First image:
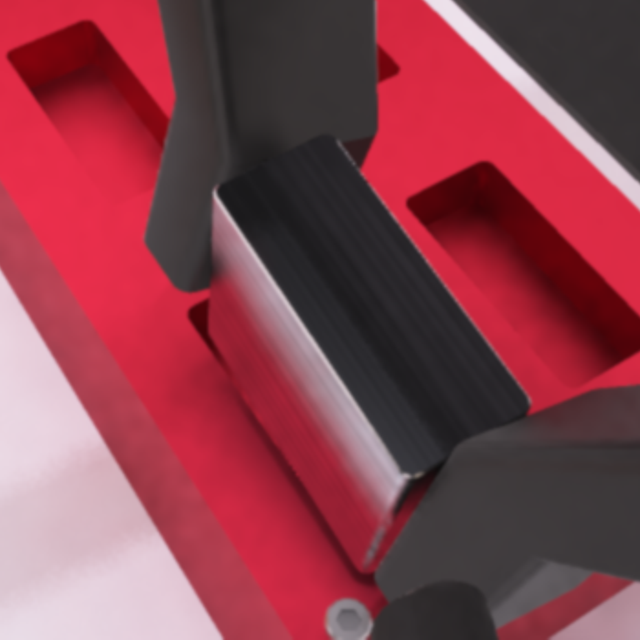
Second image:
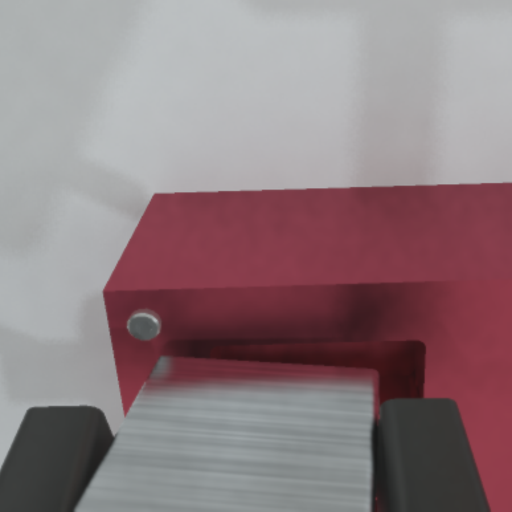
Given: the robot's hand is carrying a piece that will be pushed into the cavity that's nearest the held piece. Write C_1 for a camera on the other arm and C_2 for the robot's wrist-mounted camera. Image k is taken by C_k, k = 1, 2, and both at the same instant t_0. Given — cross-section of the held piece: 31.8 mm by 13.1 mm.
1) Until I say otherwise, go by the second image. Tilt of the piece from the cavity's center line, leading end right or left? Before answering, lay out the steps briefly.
Leading end at [267, 399]
10 mm back along its center line: [253, 451]
If it were straight, that would be at [263, 453]
The difference has a component of 10.0 px left
At about 7.73 px/mm, that's 10.0 / 7.73 = 1.3 mm
Its tail end leans asin(1.3 / 10) = 7° that way, so its leading end points right
Final answer: Right
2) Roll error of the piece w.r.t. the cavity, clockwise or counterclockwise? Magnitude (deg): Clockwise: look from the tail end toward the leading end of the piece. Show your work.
Across its leading end, its midline runs from [161, 392] to [378, 407]
Matched to the cavity, that would run from [161, 393] to [378, 406]
So it's rolled about 1° clockwise
Final answer: Clockwise, 1°
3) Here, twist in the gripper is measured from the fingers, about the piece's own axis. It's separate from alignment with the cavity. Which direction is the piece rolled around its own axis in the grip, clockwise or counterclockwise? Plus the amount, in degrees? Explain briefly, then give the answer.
Across its leading end, its midline runs from [161, 392] to [378, 407]
Square in the fingers, that would run from [161, 392] to [378, 407]
So it's rolled about 0°
Final answer: 0°
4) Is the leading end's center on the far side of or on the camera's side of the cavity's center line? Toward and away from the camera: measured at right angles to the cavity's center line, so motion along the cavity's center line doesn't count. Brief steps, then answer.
The second image: leading end at [267, 399], cavity at [318, 380]
The first image: leading end at [331, 417], cavity at [305, 386]
Let g be the gap along the axis, d the offset away from the second image's camera, and s the offset to the right in the second image
s ≈ -7.5 mm
In the second image it looks 2.4 mm out along the axis: 0.64 g + 0.77 d + 0.04 s = 2.4
In the first image it looks 3.0 mm across the axis (right is positive): 0.83 d - 0.56 s = 3.0
Solving: g = 6.0 mm, d = -1.4 mm
Final answer: Camera's side
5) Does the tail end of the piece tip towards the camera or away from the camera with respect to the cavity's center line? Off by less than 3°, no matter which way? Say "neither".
neither
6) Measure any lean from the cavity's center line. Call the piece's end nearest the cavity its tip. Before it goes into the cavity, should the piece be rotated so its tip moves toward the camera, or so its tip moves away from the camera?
It should be rotated so its tip moves toward the camera.
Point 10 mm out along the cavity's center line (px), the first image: [309, 339]
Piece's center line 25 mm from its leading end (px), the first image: [359, 315]
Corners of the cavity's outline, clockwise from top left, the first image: [182, 310], [280, 261], [441, 468], [335, 530]
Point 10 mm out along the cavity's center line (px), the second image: [320, 428]
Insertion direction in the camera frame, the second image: [-0.01, -0.38, 0.92]
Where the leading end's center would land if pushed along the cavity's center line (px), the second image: [269, 372]
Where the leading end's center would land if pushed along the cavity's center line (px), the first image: [328, 444]
